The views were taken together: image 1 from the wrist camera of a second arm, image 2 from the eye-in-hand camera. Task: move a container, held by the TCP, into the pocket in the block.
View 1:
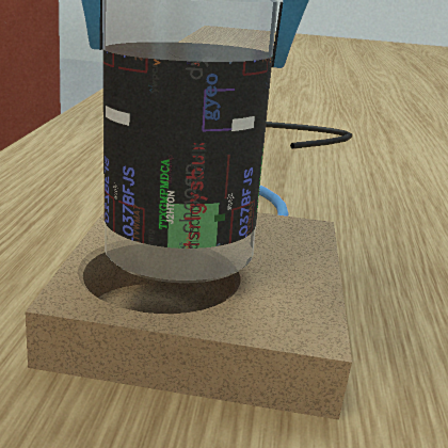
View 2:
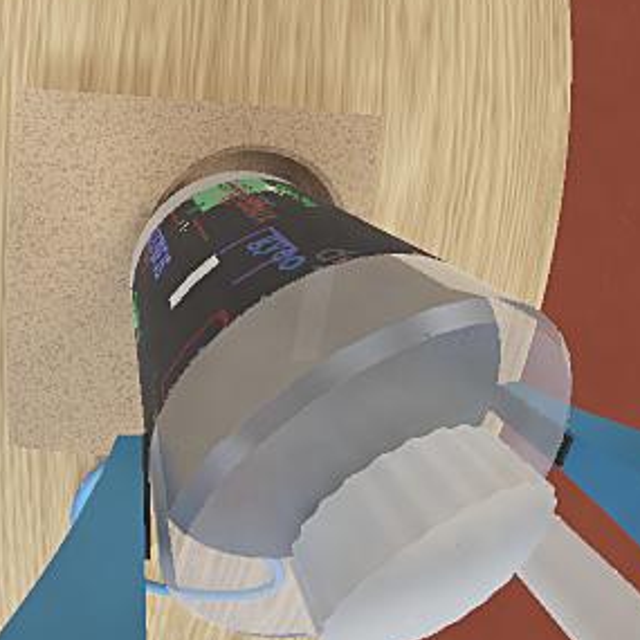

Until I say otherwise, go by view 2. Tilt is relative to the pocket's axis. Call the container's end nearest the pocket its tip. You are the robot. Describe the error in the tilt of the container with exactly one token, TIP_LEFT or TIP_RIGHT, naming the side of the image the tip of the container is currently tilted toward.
TIP_LEFT

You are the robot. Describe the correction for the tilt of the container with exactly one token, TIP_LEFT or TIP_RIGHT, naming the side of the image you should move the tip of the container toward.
TIP_RIGHT

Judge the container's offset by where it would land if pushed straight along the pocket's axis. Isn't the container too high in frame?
No

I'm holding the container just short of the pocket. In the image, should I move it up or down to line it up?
up

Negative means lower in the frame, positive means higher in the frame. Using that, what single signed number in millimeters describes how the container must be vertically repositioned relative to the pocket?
+3.5 mm

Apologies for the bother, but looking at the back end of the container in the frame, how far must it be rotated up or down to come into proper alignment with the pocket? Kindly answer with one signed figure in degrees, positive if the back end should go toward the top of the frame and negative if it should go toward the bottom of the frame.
+2°

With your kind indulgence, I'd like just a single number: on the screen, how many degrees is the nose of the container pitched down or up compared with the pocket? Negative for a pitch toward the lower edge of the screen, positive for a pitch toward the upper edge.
+2°

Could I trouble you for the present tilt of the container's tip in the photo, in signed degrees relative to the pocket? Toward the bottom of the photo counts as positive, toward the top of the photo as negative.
-2°

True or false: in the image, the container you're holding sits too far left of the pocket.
True
